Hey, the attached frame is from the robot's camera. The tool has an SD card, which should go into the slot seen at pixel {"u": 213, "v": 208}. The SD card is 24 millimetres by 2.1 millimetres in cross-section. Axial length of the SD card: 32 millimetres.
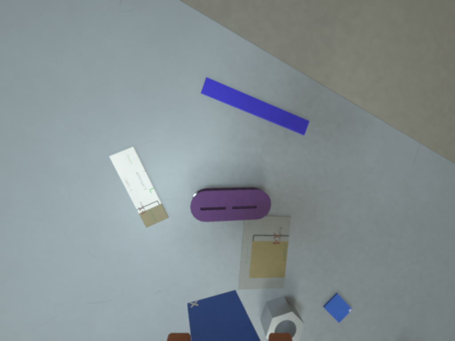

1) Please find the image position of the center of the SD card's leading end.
[212, 297]

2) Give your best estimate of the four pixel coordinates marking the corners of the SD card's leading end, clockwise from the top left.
[187, 302], [235, 289], [235, 293], [187, 307]

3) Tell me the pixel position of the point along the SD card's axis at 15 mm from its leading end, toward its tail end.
[221, 326]

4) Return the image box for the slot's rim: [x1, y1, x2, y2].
[200, 206, 226, 210]

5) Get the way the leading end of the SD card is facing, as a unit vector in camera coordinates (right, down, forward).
[-0.33, -0.07, 0.94]

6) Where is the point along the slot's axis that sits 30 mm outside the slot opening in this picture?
[214, 219]

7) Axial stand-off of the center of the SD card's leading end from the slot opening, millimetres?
Hard to tell from this far: roughly 77 to 95 mm. A closer look would help.

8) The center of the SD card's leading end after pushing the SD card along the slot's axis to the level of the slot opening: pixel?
[210, 228]

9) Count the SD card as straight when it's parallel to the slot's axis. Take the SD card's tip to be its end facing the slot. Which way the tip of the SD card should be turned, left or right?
It should be turned to the right.

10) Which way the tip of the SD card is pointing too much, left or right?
It points too much to the left.

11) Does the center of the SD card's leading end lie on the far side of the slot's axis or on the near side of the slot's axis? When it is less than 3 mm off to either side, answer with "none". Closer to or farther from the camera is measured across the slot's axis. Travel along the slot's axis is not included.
far side

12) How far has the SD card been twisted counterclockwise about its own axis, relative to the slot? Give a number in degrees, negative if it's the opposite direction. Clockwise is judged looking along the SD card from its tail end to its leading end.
0.0
